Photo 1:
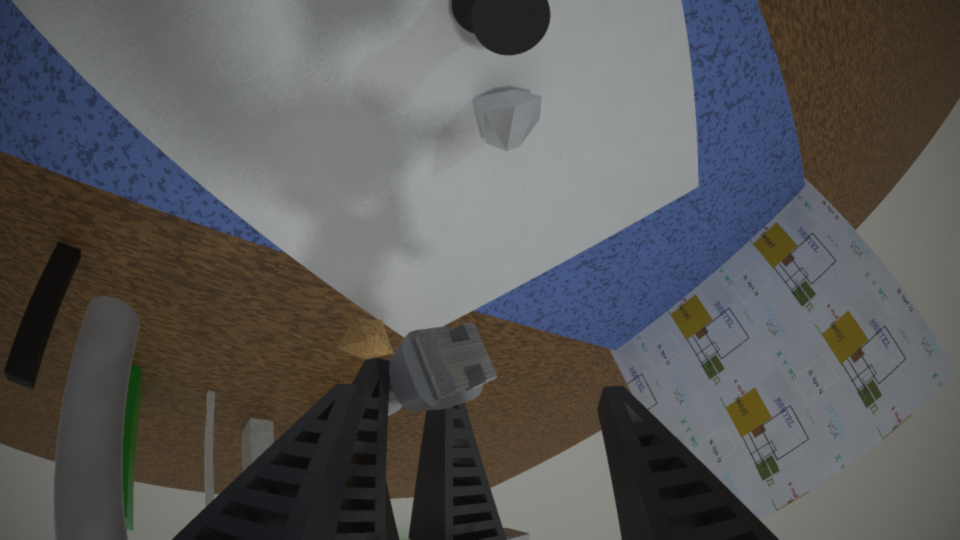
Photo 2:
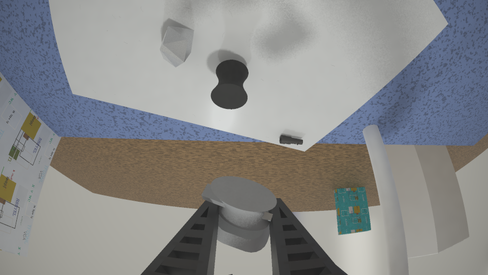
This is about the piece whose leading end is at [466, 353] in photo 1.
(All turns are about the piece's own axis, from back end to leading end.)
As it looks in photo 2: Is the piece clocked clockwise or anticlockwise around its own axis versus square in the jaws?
clockwise
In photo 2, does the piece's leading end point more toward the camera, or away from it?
away
